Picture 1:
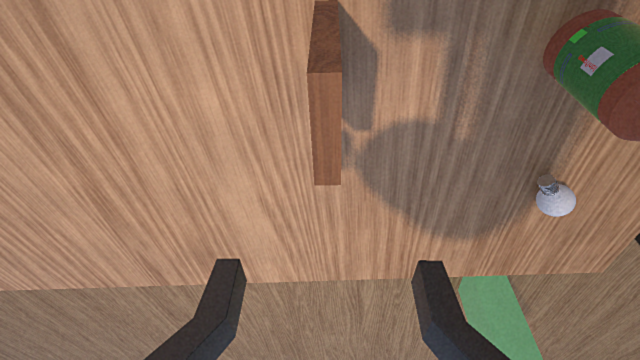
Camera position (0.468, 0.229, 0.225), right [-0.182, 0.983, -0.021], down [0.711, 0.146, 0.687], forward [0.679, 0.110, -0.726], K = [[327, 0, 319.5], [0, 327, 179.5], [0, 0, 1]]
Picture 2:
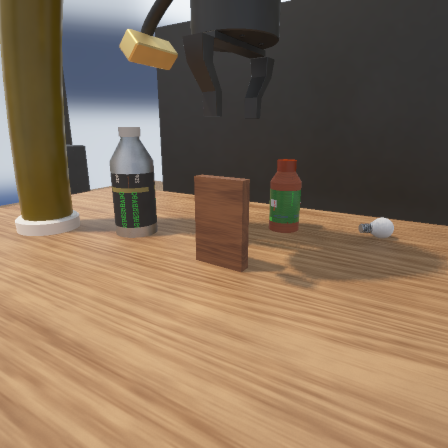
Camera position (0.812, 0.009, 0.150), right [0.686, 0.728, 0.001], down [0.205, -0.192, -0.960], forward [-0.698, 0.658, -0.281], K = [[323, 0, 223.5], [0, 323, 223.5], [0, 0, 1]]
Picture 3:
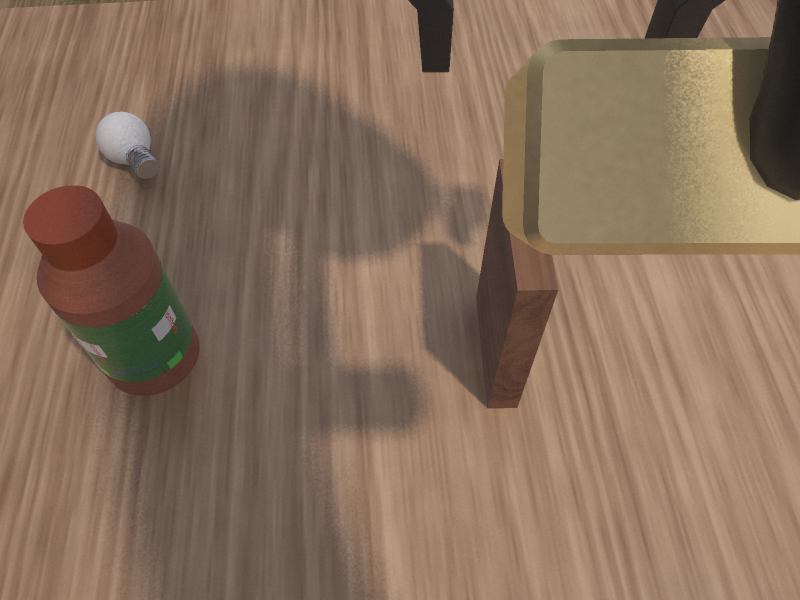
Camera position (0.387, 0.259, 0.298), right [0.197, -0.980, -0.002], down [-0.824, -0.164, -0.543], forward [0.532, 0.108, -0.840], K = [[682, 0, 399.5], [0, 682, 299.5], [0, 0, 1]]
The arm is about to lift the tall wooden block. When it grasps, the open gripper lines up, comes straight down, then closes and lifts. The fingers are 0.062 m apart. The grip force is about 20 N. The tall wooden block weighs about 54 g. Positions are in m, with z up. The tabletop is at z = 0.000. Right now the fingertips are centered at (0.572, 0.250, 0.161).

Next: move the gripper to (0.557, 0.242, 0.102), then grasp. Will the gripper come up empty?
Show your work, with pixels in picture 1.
Open fingertips: (251, 139) and (386, 139)
Their height above the table: 0.102 m
Way in: clear.
Between the pads: nothing. They close 0.002 m short of it.
Answer: Yes
